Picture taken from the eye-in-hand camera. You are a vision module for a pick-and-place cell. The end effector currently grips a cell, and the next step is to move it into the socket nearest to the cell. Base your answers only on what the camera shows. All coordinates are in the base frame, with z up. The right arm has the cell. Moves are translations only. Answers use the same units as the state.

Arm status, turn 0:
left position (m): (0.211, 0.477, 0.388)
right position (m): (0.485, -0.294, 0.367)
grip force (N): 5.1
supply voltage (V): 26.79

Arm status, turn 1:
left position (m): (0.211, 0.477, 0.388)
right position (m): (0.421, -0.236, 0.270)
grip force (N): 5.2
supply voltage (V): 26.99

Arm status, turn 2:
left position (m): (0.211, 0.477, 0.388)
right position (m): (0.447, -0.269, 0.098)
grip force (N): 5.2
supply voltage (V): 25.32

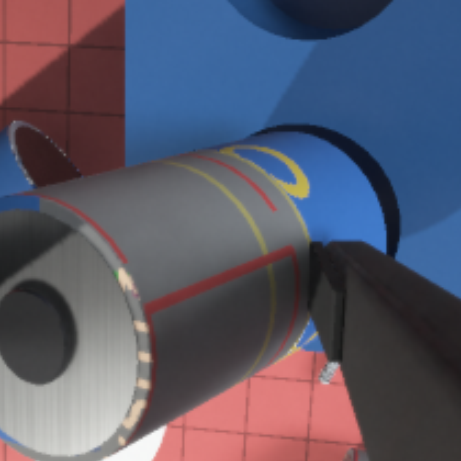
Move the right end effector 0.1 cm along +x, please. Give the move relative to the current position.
(0.001, 0.000, 0.000)
